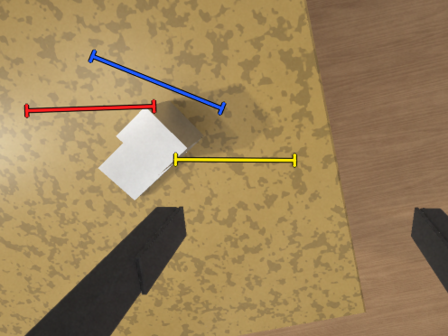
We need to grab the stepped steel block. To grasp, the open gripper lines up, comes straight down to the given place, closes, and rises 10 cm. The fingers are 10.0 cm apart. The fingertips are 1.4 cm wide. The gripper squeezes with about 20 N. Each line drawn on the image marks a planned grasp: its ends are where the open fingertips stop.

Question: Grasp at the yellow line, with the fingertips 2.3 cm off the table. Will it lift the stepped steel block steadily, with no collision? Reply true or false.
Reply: false
